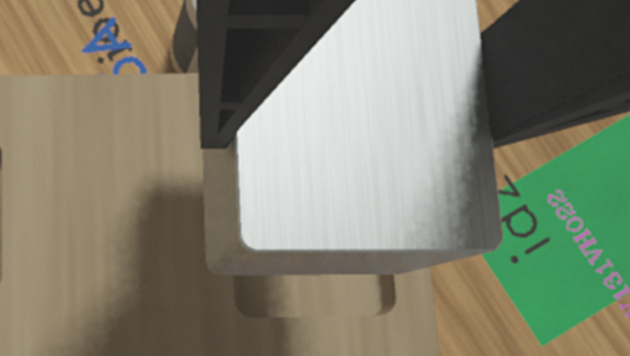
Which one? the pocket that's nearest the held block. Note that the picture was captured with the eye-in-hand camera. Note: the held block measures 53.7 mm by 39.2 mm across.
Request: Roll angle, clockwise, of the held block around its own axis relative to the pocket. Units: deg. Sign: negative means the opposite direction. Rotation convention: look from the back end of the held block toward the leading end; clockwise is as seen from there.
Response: 1
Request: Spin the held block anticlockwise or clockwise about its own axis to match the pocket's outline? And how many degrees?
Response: Anticlockwise, 1 deg
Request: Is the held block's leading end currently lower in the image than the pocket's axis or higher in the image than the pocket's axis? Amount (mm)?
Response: Higher, 4 mm
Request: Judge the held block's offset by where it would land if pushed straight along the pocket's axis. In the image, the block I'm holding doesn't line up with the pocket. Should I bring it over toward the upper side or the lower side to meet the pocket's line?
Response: lower
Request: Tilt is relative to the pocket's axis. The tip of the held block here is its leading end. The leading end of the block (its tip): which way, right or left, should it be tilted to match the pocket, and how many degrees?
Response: Left, 2°
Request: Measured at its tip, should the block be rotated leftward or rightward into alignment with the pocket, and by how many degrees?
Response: Leftward, 2°
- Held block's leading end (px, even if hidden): x=299, y=141
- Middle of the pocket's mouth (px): x=308, y=209
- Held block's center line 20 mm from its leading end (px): x=332, y=107
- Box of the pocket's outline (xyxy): [223, 106, 398, 318]
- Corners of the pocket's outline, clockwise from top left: x=223, y=108, x=376, y=106, x=398, y=314, x=235, y=318
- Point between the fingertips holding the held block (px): x=343, y=98
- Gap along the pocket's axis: 51 mm
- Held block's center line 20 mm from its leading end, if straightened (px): x=336, y=108
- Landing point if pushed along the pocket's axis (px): x=240, y=195
